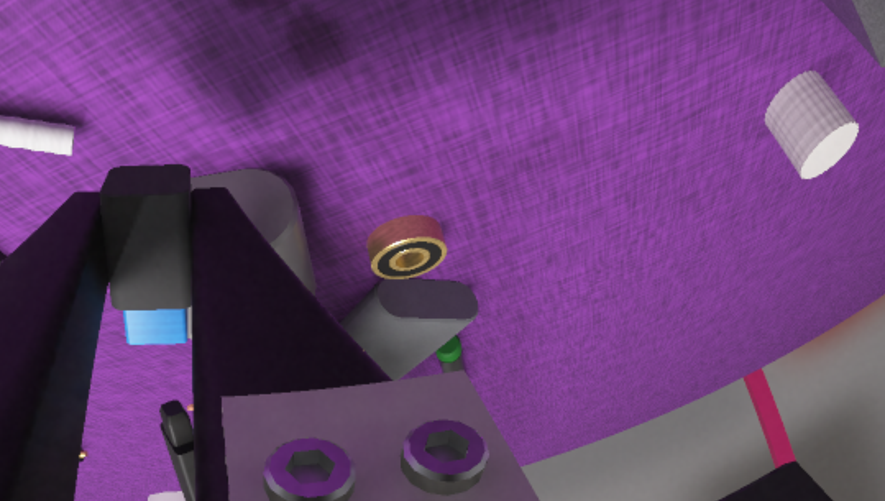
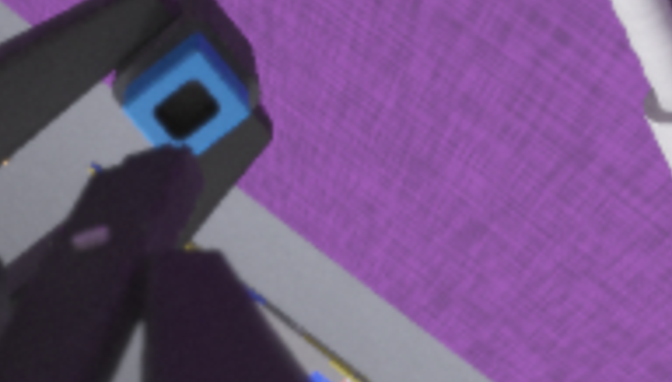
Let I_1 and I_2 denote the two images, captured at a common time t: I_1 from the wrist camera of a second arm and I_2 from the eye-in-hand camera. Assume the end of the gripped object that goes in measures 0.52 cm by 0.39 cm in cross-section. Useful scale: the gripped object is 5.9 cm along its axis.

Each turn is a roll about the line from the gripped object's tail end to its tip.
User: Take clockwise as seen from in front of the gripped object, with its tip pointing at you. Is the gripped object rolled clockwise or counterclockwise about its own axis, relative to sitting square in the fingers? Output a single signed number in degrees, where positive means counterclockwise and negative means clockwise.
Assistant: -18

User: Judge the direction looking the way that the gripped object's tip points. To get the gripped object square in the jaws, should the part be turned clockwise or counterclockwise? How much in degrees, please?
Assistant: 18° clockwise
